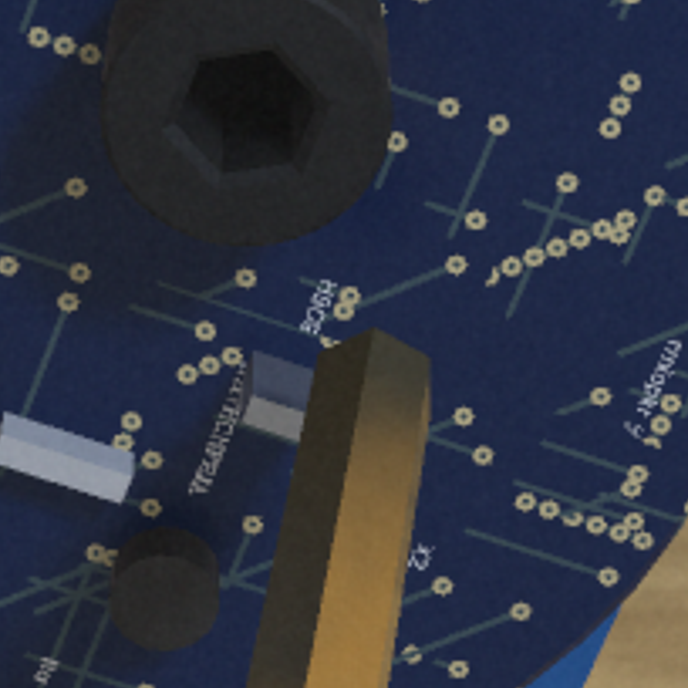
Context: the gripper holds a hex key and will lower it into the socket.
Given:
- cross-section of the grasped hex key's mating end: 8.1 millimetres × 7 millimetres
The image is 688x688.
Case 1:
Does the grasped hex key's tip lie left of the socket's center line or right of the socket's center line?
Right

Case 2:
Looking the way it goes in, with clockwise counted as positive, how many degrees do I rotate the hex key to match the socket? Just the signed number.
+21

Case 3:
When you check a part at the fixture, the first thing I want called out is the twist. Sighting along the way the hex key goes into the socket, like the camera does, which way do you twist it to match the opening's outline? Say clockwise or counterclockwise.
clockwise

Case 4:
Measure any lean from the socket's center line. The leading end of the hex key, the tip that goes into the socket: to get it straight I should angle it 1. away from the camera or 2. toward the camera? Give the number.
1

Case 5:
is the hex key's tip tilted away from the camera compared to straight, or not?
no

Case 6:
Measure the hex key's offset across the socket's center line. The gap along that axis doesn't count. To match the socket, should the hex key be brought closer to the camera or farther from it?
Closer

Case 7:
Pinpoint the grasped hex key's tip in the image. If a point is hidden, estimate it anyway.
(375, 378)

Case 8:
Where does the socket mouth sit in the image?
(246, 117)

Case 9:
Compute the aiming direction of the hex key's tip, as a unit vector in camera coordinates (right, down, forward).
[0.10, -0.39, 0.92]

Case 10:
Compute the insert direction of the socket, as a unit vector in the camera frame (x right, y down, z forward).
[-0.02, -0.34, 0.94]

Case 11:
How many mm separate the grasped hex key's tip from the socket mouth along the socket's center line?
3.0 mm

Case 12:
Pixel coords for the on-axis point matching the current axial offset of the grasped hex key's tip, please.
(245, 137)

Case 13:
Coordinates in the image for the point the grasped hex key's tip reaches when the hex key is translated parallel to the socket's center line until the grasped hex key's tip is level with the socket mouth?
(374, 355)
